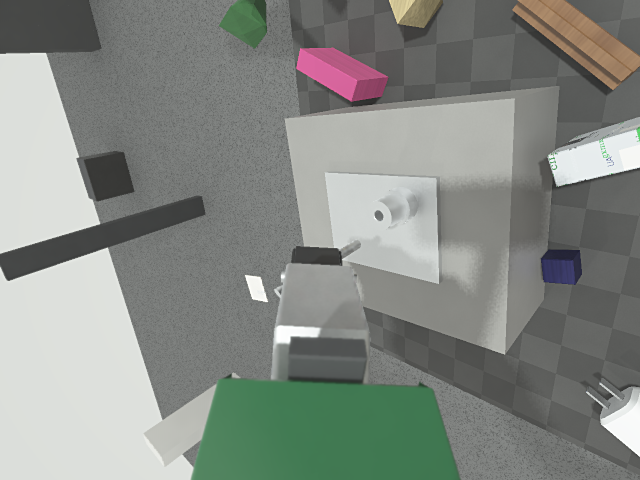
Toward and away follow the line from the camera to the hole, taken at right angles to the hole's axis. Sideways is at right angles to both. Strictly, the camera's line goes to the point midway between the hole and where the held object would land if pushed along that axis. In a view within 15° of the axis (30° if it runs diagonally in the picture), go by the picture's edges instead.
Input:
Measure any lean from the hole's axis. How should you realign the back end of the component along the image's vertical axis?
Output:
Tilt it up

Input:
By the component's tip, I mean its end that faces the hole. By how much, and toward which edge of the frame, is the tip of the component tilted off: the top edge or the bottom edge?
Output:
2° toward the top edge

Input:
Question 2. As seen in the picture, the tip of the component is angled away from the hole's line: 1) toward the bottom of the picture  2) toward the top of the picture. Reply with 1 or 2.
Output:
2

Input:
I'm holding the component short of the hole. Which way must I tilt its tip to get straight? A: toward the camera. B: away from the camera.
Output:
A

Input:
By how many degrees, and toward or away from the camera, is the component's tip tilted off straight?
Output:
2 degrees, away from the camera.

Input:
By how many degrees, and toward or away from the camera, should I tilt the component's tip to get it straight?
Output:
2 degrees, toward the camera.

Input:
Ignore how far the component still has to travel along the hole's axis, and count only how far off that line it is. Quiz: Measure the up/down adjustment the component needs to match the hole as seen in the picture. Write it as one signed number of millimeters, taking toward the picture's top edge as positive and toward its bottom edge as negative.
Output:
+8.5 mm

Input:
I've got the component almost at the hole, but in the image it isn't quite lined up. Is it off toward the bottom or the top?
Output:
bottom

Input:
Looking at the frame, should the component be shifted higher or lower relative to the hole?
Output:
Higher
